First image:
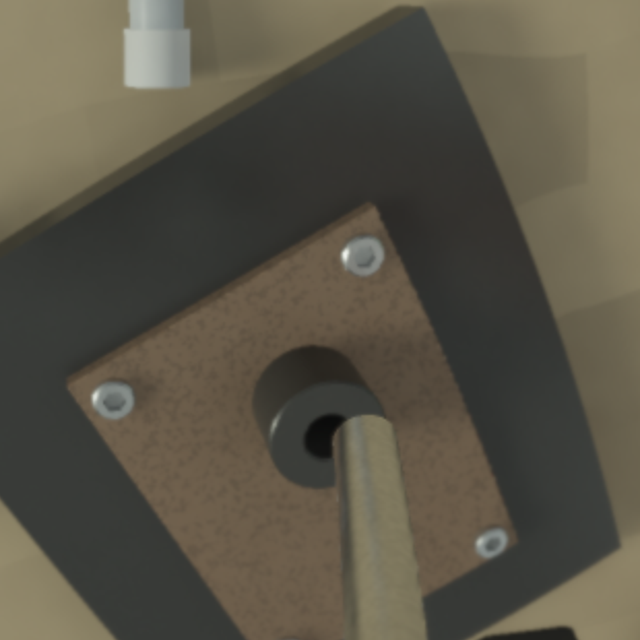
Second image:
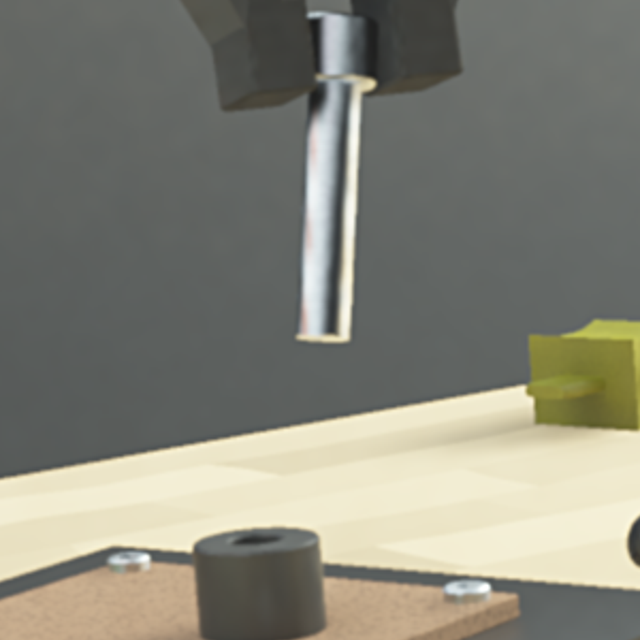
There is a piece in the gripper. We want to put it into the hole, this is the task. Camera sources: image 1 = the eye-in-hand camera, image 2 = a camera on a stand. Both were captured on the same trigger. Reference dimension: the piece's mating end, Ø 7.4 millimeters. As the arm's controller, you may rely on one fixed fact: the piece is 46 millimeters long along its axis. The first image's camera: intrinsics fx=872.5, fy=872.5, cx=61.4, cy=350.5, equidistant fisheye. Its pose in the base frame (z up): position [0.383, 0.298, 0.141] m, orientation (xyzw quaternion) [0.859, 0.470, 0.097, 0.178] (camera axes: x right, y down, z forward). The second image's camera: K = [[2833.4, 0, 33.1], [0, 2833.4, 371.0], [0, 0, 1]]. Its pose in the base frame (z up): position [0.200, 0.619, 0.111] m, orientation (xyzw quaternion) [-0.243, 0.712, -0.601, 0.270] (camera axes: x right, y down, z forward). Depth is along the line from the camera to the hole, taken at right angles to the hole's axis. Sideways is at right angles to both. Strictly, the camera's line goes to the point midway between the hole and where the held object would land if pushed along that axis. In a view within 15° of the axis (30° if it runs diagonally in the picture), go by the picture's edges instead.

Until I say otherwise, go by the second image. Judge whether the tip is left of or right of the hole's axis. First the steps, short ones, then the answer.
Tip at (322, 338), hole at (255, 539)
Gap along the axis ≈ 30.7 mm
Pushed straight in, it lands at (339, 551)
Its miss has a component of 82.5 px right
Scale that way ≈ 6.92 px/mm
Offset = 82.5 / 6.92 = 11.9 mm
So: Right

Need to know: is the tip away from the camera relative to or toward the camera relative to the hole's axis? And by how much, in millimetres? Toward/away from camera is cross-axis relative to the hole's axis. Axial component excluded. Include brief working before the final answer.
The second image: tip at (322, 338), hole at (255, 539)
The first image: tip at (365, 441), hole at (329, 437)
Let g be the gap along the axis, d the offset away from the second image's camera, and s the offset to the right in the second image
s ≈ 11.9 mm
In the second image it looks 27.4 mm out along the axis: 0.98 g + 0.2 d = 27.4
In the first image it looks 3.4 mm across the axis (right is positive): -0.79 d - 0.61 s = 3.4
Solving: g = 30.7 mm, d = -13.5 mm
So: 13.5 mm toward

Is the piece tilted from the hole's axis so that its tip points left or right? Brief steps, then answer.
Tip at (322, 338)
30 mm back along its center line: (332, 128)
If it were straight, that would be at (305, 126)
The difference has a component of 27.7 px right
At about 7.14 px/mm, that's 27.7 / 7.14 = 3.9 mm
Its tail end leans asin(3.9 / 30) = 7° that way, so its tip points left
So: Left

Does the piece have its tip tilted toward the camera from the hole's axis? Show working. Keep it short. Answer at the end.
If it were straight, the piece would be seen about 83° from end-on
It's seen about 96° from end-on
Its tail end leans 96 - 83 = 13° away from the camera, so its tip points toward the camera
So: Yes

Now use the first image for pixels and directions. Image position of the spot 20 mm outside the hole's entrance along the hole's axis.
(368, 510)

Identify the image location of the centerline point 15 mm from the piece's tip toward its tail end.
(375, 534)

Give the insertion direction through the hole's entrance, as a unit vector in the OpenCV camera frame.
[0.00, -0.40, 0.92]

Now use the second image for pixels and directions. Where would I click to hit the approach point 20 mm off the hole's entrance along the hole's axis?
(244, 405)

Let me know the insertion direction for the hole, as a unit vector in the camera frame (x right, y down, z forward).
[0.09, 0.99, 0.13]

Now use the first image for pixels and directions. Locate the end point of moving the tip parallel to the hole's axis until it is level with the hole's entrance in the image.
(299, 336)

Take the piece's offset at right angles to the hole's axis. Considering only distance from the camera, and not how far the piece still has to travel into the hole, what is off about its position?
It is too close to the camera

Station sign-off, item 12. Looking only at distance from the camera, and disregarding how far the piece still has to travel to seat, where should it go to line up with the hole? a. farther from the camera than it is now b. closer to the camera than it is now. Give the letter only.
a
